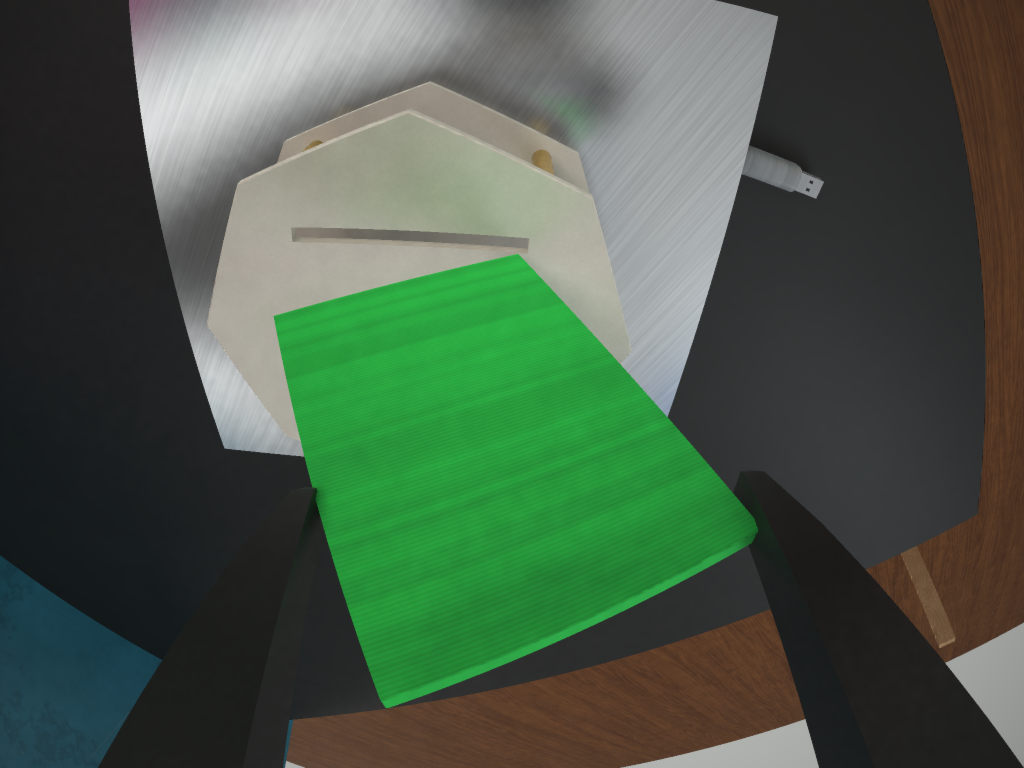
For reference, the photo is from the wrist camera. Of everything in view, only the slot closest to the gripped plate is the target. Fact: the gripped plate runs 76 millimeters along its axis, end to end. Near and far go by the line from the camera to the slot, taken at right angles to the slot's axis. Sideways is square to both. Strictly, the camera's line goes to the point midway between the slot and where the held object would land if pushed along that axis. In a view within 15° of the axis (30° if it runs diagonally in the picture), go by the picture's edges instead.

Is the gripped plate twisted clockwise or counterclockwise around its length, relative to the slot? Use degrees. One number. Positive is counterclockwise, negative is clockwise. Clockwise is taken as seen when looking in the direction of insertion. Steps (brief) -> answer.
Across its leading end, its midline runs from (275, 321) to (517, 259)
Matched to the slot, that would run from (273, 312) to (517, 268)
So it's rolled about 5° counterclockwise
Answer: 5

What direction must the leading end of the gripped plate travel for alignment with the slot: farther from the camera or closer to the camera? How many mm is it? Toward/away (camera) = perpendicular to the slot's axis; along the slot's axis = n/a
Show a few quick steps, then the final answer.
Leading end at (400, 287), slot at (406, 238)
Gap along the axis ≈ 12.7 mm
Pushed straight in, it lands at (410, 258)
Its miss has a component of 18.1 px farther from the camera
Scale that way ≈ 4.06 px/mm
Offset = 18.1 / 4.06 = 4.5 mm
Answer: Closer, 4.5 mm

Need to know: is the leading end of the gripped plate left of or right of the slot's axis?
Right

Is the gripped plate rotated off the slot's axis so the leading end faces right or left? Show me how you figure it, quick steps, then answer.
Leading end at (400, 287)
50 mm back along its center line: (502, 466)
If it were straight, that would be at (345, 479)
The difference has a component of 147.6 px right
At about 7.24 px/mm, that's 147.6 / 7.24 = 20.4 mm
Its tail end leans asin(20.4 / 50) = 24° that way, so its leading end points left
Answer: Left
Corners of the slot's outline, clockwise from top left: (290, 227), (529, 238), (528, 253), (292, 242)
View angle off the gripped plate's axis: 34°
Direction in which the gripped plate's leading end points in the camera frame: [-0.42, -0.61, 0.67]
